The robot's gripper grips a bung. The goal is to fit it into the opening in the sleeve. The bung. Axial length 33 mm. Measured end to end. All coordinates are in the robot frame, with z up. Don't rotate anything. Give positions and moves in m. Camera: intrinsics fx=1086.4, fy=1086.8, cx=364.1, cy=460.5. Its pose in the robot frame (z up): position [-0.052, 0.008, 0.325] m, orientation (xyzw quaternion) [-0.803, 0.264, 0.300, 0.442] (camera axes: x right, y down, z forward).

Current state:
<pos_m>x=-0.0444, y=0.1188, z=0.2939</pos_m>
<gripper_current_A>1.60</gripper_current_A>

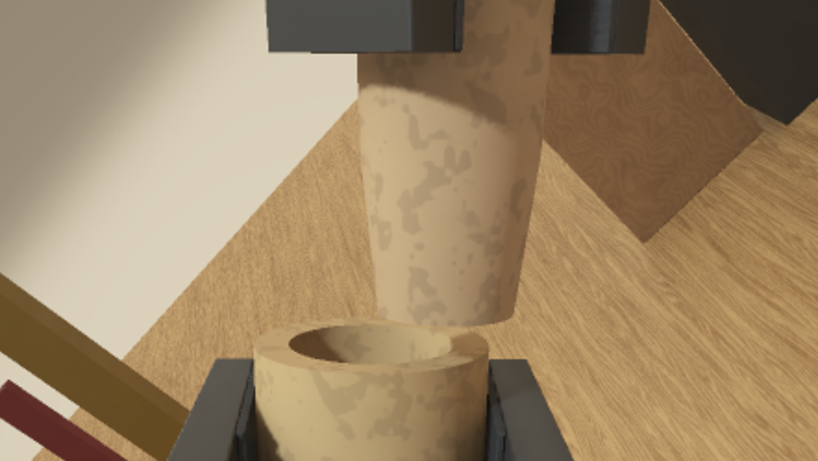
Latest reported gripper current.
1.60 A
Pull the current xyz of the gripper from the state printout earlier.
x=-0.0444, y=0.1188, z=0.2939
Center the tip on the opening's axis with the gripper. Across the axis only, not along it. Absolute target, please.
x=-0.0498, y=0.1291, z=0.2976
